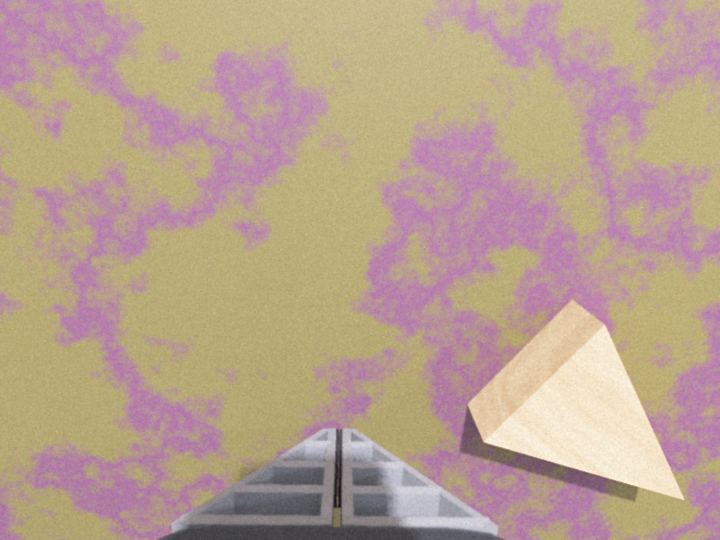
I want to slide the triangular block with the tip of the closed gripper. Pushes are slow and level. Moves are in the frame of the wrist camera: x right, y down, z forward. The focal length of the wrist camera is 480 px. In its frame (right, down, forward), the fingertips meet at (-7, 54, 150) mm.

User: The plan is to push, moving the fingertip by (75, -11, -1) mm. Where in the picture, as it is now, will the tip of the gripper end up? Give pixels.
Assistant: (582, 408)

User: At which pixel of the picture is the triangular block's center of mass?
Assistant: (576, 406)

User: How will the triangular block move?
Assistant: It slides along with almost no turn.

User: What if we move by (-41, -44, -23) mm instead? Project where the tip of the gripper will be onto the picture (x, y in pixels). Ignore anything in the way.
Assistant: (178, 306)

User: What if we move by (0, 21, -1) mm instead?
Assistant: (338, 513)
